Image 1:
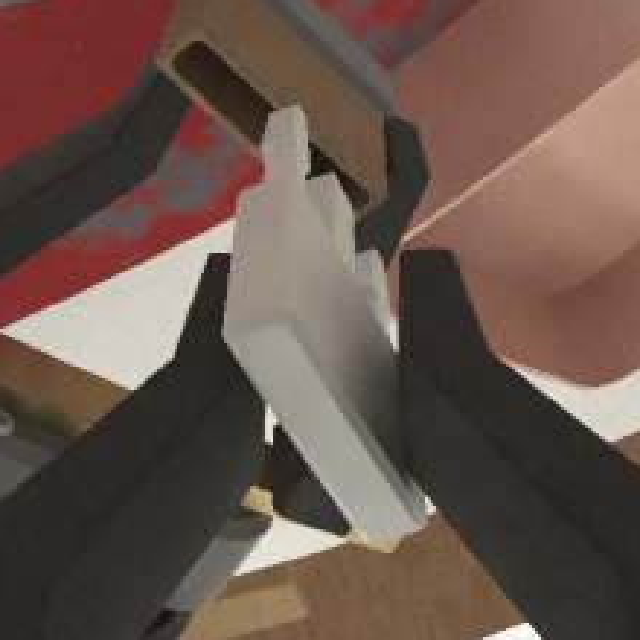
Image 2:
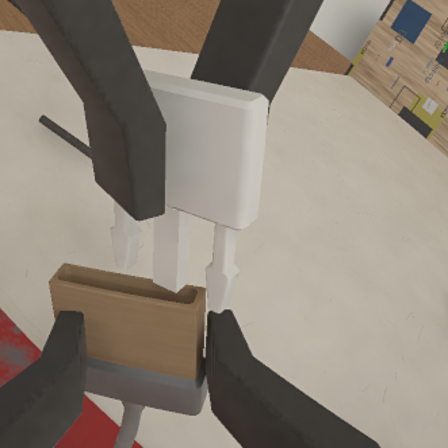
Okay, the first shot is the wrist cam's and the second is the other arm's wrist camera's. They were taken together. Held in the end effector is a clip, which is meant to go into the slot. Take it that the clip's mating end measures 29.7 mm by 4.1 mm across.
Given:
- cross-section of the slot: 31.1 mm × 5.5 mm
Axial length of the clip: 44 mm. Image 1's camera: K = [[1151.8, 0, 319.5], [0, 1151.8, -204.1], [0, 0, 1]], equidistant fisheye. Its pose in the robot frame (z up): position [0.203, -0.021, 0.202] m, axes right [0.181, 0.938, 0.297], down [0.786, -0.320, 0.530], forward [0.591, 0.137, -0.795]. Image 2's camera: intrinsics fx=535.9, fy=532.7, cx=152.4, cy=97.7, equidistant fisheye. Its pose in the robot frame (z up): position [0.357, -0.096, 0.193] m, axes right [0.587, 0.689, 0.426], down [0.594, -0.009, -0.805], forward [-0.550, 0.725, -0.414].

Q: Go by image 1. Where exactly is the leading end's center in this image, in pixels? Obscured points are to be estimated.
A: (327, 193)

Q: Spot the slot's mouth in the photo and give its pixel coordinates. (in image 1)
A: (272, 133)

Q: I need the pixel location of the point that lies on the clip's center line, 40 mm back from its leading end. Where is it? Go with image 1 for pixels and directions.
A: (331, 414)

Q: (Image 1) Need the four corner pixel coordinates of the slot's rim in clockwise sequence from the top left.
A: (166, 63), (198, 36), (374, 197), (342, 222)

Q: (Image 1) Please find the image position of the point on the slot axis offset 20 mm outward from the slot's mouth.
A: (260, 221)

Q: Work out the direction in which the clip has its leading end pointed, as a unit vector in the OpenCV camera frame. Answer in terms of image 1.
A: [0.00, -0.23, 0.97]

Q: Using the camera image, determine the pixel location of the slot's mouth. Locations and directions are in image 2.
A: (125, 285)

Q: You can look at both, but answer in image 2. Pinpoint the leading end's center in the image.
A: (170, 284)

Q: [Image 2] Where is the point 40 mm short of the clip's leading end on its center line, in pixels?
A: (175, 103)

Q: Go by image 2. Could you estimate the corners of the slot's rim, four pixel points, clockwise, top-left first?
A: (66, 265), (199, 289), (192, 305), (55, 279)

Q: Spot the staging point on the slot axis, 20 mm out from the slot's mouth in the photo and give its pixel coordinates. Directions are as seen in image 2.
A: (120, 205)

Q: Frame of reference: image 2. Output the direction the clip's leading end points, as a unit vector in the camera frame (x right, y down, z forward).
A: [-0.01, 0.95, 0.31]

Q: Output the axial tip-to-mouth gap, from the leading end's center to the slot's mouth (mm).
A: 2.3 mm

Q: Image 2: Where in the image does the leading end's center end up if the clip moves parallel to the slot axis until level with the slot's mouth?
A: (170, 292)

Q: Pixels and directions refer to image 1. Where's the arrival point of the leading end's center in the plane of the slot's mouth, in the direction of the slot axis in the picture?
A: (328, 183)

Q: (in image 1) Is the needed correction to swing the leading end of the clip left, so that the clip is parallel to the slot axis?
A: no

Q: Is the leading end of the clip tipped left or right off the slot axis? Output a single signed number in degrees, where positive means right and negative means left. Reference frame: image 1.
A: -2

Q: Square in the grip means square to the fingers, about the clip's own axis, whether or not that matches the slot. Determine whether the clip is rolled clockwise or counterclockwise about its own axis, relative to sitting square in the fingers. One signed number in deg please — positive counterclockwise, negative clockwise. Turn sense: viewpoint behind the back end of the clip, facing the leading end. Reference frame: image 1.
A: 23

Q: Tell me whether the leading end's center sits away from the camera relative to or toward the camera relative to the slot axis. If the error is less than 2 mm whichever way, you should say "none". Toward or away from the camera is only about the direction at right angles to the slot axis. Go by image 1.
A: away

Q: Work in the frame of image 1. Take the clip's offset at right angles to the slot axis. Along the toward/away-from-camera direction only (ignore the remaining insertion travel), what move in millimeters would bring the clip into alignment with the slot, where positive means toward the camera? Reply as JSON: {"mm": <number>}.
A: {"mm": 6.6}

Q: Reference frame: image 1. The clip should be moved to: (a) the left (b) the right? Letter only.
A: a

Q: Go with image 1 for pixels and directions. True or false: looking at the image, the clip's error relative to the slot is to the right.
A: True

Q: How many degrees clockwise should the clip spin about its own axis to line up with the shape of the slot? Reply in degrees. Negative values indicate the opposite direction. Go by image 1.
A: -20

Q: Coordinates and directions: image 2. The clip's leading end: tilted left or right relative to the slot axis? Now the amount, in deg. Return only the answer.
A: left, 2°

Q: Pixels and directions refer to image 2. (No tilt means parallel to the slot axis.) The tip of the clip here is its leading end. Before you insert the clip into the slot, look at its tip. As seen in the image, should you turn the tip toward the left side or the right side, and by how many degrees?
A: The right side, 2 degrees
